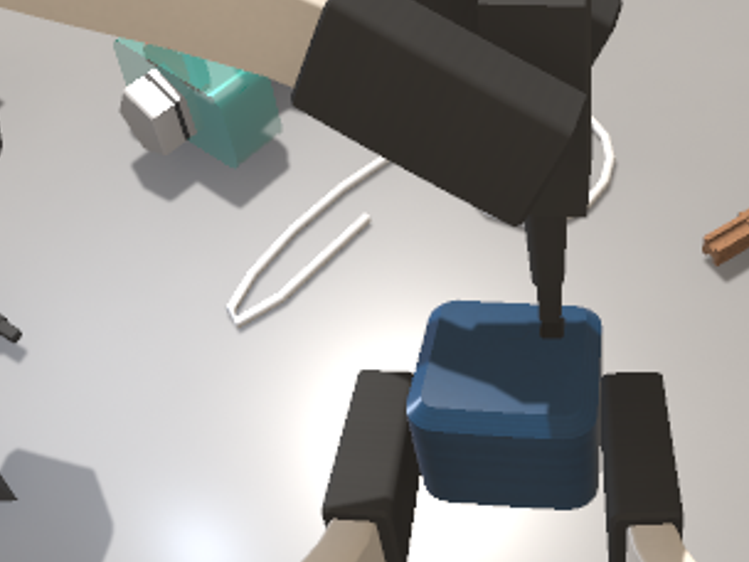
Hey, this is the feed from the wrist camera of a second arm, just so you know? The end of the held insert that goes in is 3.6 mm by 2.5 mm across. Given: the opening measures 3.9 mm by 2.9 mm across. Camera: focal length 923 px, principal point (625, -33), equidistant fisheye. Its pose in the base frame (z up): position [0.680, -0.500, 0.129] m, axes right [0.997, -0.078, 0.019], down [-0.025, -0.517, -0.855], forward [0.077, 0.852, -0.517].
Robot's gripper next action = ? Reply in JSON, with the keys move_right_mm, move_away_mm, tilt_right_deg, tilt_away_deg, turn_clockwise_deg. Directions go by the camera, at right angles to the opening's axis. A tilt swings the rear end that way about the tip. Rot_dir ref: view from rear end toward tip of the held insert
{"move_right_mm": 0.1, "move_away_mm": 0.0, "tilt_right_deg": 0, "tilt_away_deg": 0, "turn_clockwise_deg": 0}
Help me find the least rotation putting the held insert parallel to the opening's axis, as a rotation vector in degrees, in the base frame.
[0, 0, 0]
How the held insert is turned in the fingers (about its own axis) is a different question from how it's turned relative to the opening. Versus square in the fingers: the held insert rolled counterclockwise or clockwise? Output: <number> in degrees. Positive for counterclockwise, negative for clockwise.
7
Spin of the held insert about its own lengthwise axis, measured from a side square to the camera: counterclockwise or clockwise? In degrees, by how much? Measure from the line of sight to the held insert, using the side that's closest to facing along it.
7° clockwise
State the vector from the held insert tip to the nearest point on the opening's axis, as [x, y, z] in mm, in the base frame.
[0.1, 0.0, 0.0]
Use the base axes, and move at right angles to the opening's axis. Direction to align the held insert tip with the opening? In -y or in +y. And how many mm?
0.0 mm
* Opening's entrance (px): (552, 327)
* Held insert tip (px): (550, 313)
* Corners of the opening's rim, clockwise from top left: (541, 315), (565, 316), (563, 339), (538, 338)
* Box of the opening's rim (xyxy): [538, 315, 565, 339]
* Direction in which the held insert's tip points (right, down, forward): [-0.01, 0.92, 0.40]
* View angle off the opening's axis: 44°
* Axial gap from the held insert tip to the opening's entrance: 2.3 mm
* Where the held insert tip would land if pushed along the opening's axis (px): (551, 327)
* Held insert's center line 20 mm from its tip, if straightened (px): (544, 177)
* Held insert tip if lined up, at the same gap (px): (551, 313)
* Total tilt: 0°
